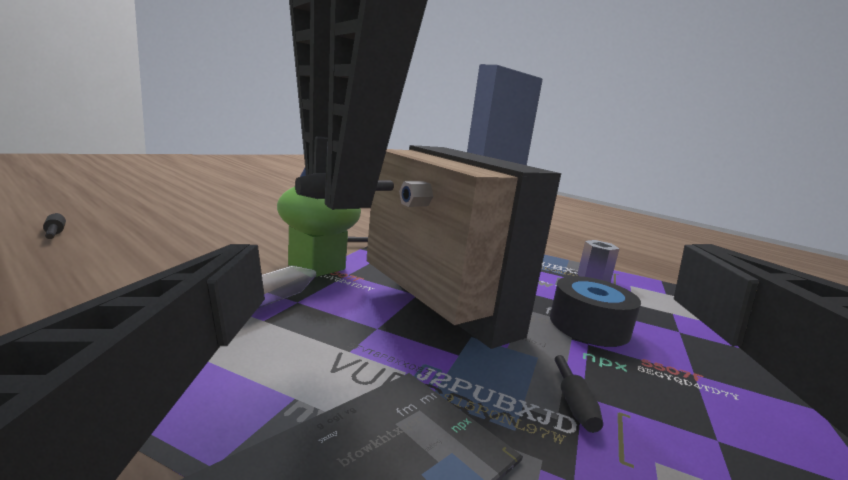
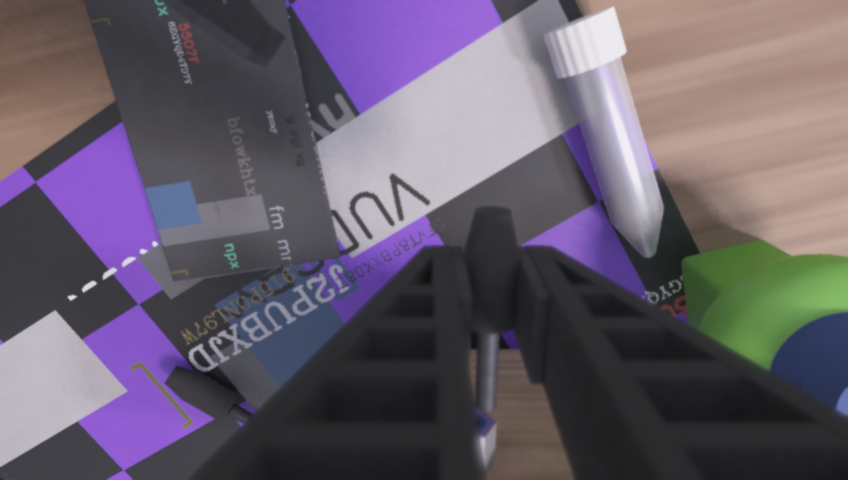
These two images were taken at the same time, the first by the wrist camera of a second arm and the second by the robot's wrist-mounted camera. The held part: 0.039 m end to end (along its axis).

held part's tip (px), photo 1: (392, 185)
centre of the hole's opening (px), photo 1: (406, 194)
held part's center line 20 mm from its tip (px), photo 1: (346, 186)
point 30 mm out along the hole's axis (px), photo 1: (337, 195)
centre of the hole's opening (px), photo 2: (468, 422)
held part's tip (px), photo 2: (485, 408)
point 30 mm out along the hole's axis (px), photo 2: (472, 280)
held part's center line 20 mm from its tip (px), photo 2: (489, 311)
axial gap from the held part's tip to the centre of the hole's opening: 5.2 mm
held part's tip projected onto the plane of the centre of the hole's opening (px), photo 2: (484, 431)
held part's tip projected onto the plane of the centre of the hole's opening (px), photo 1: (403, 185)
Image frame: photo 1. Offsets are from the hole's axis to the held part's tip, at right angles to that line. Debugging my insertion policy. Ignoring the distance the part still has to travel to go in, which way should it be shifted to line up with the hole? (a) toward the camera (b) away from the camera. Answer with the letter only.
a
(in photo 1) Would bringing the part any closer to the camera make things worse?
No
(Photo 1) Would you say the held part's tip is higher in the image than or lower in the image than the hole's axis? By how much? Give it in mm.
higher, 3.4 mm
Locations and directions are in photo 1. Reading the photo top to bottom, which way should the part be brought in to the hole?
Toward the bottom
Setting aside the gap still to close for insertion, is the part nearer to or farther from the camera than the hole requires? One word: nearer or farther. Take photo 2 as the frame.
nearer
